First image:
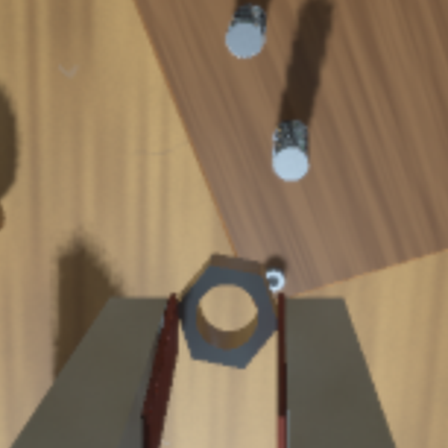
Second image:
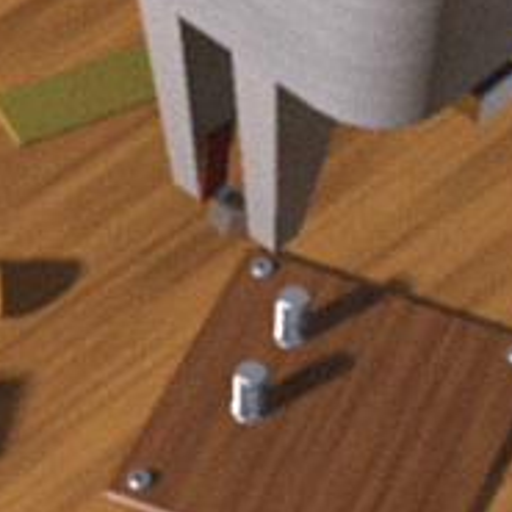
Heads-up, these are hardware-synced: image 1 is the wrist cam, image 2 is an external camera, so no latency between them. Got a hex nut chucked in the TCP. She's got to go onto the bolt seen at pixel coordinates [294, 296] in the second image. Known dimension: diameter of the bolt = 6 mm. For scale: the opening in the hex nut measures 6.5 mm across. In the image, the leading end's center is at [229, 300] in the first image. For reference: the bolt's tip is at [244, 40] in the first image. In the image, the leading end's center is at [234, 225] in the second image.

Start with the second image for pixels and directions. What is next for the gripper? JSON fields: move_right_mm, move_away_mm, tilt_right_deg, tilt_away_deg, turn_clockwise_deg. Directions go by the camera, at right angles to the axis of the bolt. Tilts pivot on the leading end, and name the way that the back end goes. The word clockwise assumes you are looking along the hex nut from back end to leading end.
{"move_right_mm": 12.2, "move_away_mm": 16.1, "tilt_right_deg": -12, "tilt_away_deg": -13, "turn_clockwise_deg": 0}
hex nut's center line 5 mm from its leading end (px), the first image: [226, 316]
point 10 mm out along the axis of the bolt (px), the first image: [239, 59]
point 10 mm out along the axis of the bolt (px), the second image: [297, 260]
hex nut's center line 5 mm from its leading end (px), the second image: [242, 202]
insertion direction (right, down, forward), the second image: [-0.03, 0.57, 0.82]
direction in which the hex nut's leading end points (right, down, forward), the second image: [-0.25, 0.70, 0.67]
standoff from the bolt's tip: 35 mm
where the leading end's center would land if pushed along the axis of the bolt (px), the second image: [226, 353]
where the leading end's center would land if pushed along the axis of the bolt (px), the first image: [249, 163]
